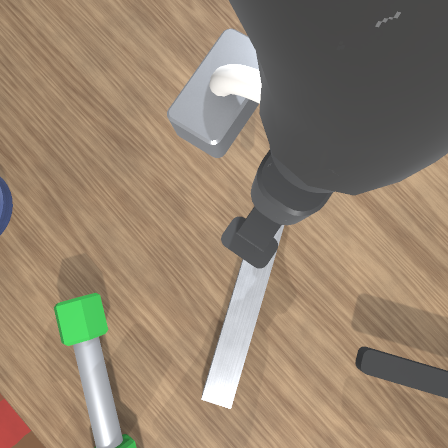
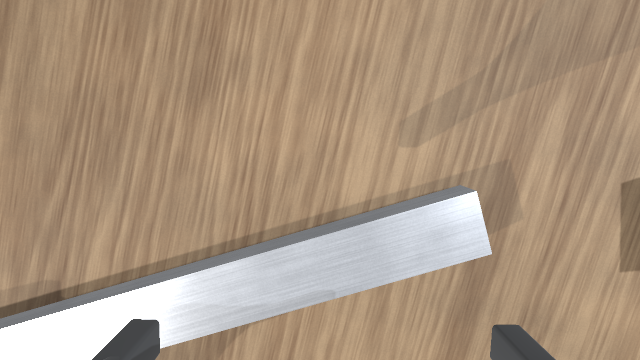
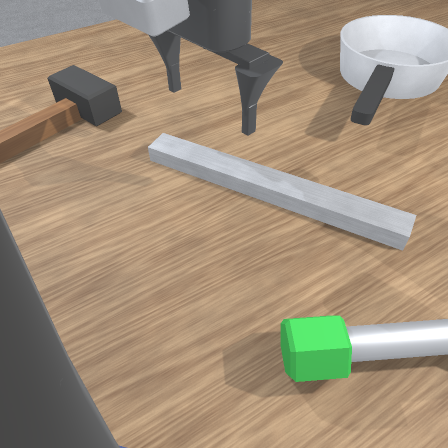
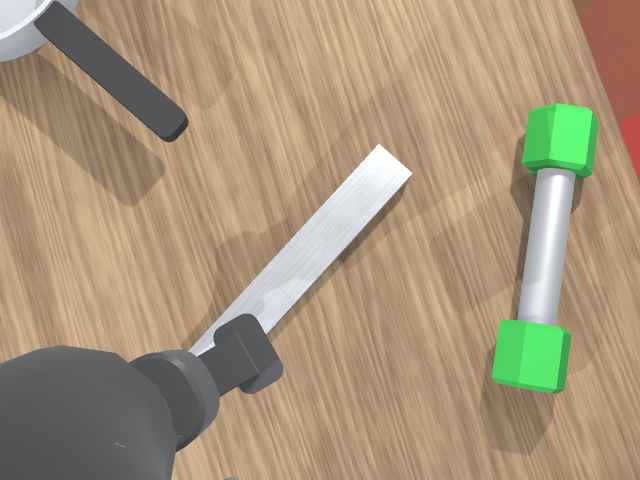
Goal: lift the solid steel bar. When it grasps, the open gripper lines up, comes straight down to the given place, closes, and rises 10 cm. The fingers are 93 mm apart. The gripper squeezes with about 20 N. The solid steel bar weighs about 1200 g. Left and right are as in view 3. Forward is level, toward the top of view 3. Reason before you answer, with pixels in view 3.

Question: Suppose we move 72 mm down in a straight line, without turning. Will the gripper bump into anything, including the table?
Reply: Path of the gripper's tip: [209, 109] to [212, 168]
Height above the table: 79 mm to 7 mm
After 62 mm, a finger hits the solid steel bar at [252, 182].
Answer: Yes
